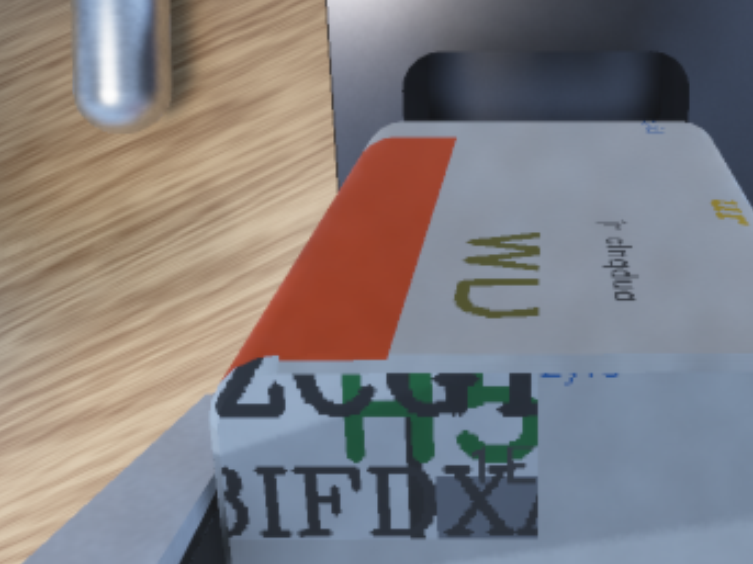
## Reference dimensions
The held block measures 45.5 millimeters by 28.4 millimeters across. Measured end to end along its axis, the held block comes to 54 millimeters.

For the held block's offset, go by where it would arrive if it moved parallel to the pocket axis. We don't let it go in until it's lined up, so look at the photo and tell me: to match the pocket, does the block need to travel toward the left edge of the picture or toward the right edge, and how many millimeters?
Toward the right edge, 0.9 mm
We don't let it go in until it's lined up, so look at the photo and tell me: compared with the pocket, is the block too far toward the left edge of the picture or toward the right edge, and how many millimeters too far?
Toward the left edge, 0.9 mm
